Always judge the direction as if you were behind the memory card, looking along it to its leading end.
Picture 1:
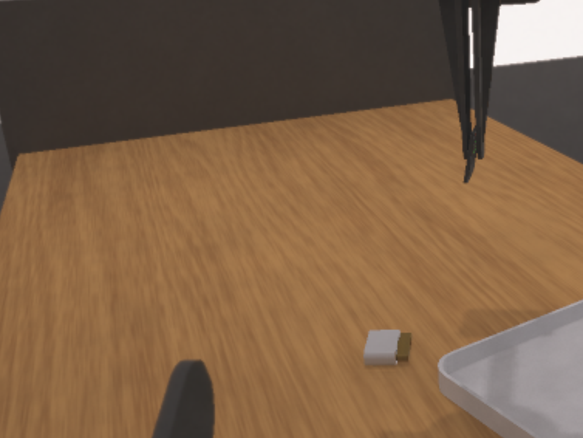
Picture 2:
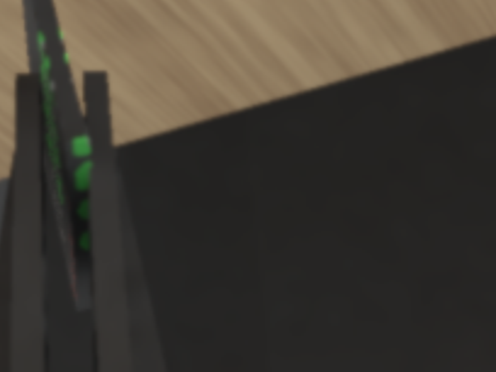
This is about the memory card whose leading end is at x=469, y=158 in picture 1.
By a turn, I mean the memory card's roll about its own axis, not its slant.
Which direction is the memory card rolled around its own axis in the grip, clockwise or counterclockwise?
Counterclockwise
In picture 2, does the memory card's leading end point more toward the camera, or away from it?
Away
